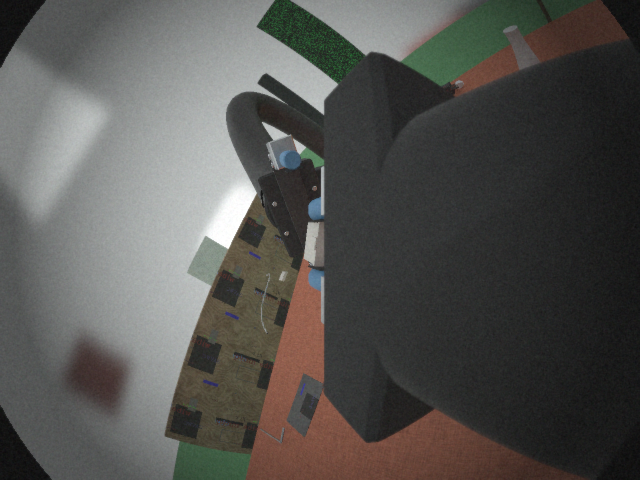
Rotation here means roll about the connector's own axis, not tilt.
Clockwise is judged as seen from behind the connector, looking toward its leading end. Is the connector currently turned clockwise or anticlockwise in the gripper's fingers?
clockwise

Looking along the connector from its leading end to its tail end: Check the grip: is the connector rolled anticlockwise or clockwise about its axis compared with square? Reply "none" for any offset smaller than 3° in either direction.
anticlockwise
